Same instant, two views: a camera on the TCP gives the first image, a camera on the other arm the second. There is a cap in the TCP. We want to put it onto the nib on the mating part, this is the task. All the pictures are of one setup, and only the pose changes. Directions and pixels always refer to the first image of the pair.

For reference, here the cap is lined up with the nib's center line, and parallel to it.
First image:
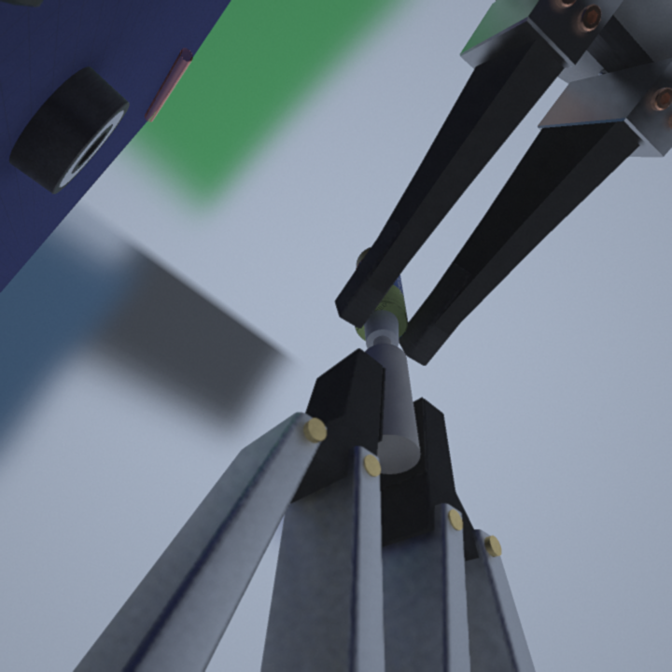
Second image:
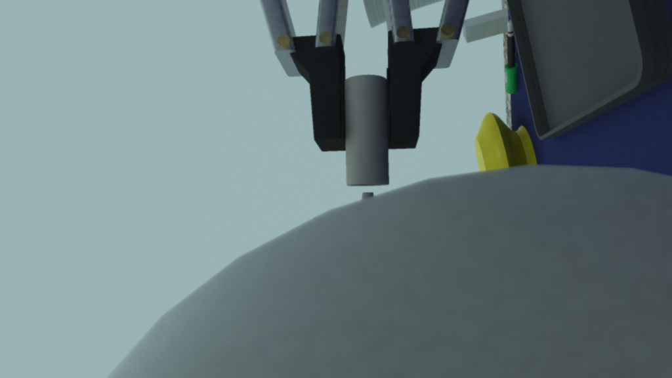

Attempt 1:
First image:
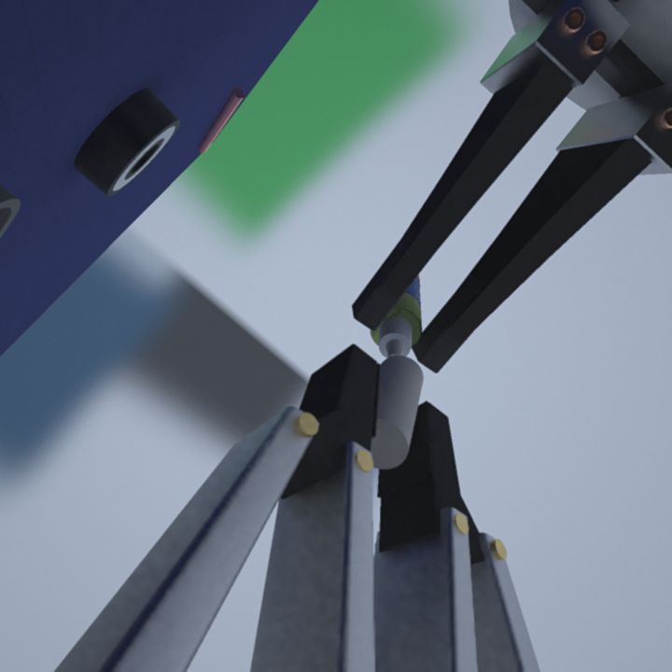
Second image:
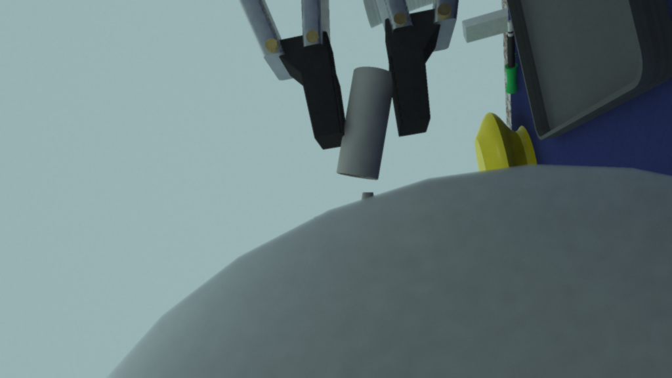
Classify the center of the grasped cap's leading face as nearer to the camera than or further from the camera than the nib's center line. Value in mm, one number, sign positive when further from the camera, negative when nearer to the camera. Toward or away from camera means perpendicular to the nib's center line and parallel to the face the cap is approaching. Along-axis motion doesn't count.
3

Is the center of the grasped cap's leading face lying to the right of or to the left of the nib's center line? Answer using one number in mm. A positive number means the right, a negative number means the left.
2

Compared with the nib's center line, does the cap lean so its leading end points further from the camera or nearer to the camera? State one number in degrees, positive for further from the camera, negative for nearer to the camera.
7

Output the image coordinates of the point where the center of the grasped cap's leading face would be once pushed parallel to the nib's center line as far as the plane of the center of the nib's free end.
x=400, y=366

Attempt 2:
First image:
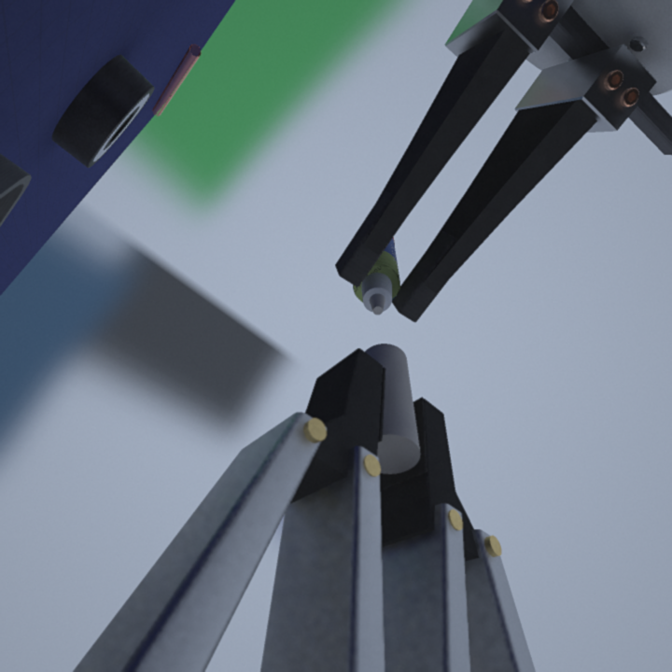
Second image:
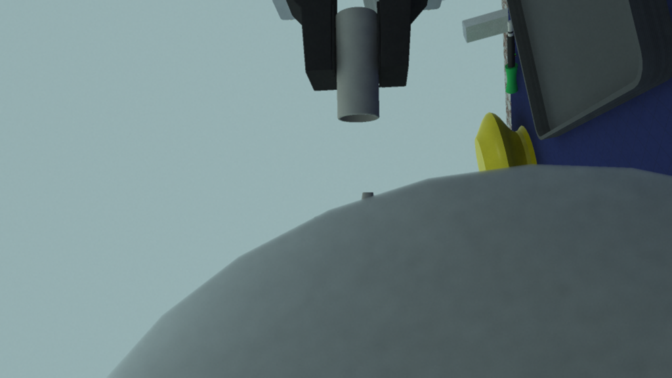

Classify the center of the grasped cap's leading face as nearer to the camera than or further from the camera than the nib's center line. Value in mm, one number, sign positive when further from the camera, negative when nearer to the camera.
3

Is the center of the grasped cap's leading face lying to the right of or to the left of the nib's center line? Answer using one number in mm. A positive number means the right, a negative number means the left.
1

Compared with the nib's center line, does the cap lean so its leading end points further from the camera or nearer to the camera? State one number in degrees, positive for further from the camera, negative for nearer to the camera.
0

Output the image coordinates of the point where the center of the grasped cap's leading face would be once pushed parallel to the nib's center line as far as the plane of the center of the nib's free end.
x=380, y=317

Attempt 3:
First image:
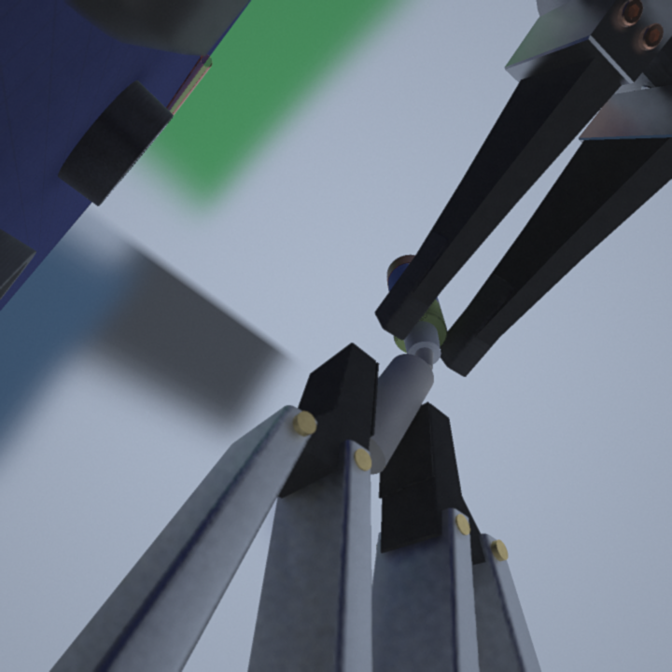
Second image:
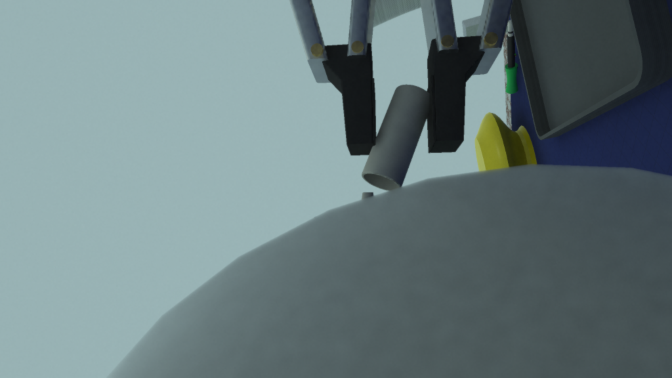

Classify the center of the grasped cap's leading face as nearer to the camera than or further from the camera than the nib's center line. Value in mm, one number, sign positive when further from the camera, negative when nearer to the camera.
-2

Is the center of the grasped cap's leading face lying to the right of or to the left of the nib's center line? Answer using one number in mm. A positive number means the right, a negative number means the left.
-5

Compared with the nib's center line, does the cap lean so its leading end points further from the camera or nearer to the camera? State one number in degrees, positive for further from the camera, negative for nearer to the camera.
9

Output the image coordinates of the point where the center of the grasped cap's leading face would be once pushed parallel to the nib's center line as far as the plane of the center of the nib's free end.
x=410, y=366

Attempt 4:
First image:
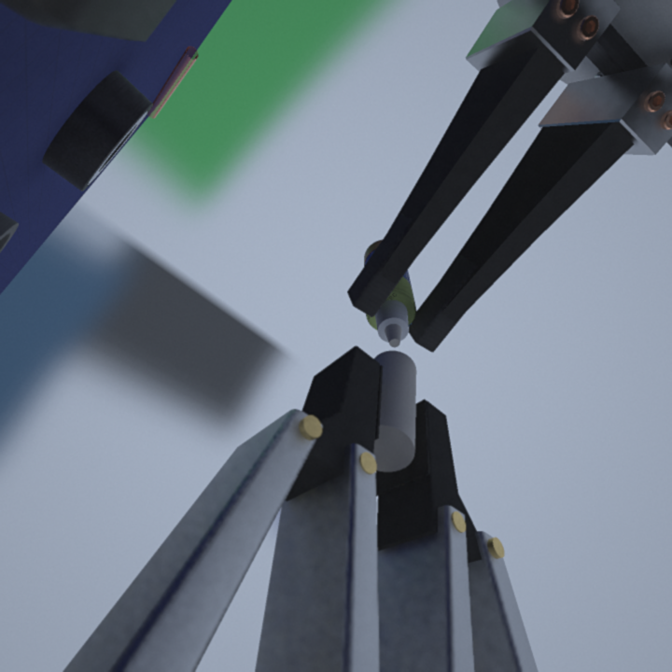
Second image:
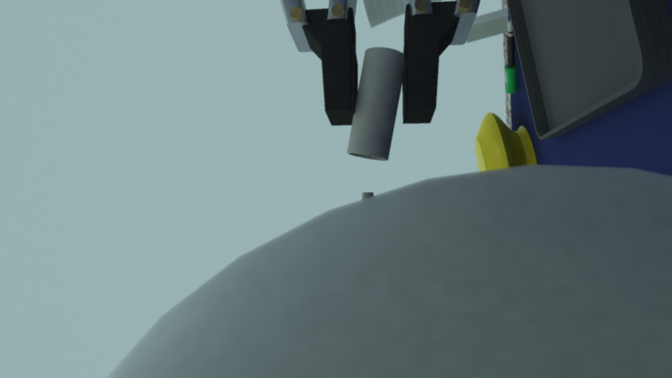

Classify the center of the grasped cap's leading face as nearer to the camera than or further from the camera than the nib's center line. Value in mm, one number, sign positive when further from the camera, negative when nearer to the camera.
1

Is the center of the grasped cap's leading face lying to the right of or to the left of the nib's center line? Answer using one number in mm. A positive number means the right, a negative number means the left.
-2

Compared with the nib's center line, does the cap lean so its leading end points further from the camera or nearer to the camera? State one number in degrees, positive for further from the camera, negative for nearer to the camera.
9

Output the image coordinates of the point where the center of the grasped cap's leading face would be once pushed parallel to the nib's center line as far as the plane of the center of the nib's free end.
x=390, y=346
